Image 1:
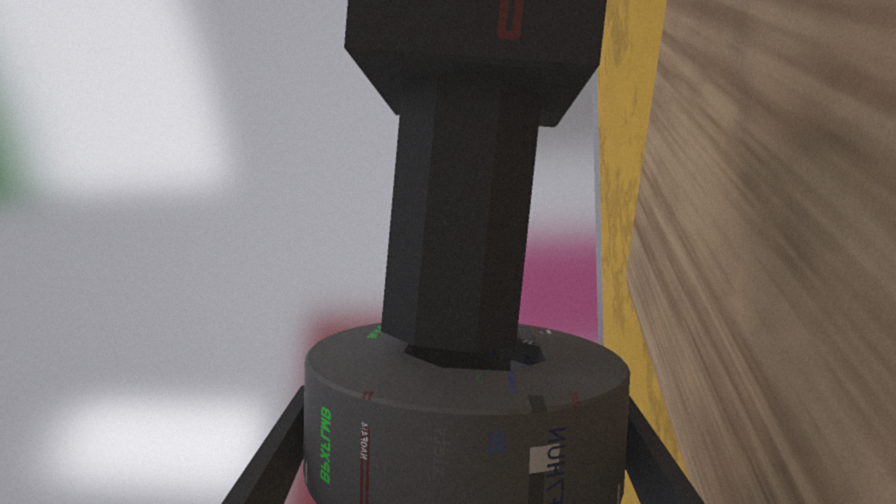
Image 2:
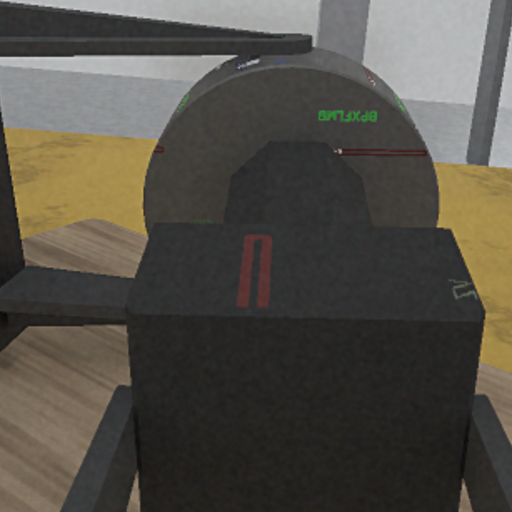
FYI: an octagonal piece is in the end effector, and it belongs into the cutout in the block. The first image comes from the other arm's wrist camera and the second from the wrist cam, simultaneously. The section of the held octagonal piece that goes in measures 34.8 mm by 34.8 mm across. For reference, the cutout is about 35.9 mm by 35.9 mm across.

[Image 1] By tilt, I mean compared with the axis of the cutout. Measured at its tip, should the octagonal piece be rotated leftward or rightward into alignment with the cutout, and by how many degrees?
Rightward, 3.6°

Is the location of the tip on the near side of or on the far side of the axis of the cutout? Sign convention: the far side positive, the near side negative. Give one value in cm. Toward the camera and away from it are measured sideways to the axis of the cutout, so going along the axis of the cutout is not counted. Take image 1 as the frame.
+0.03
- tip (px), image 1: [449, 332]
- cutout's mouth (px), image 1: [475, 348]
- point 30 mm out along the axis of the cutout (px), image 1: [479, 237]
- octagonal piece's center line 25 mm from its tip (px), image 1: [458, 240]
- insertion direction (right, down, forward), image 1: [-0.03, 1.00, 0.05]
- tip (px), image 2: [295, 201]
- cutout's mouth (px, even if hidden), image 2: [295, 220]
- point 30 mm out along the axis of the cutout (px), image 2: [295, 271]
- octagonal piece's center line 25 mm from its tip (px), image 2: [296, 247]
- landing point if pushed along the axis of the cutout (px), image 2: [295, 196]
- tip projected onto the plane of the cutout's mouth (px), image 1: [449, 346]

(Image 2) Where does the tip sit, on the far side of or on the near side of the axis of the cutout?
near side
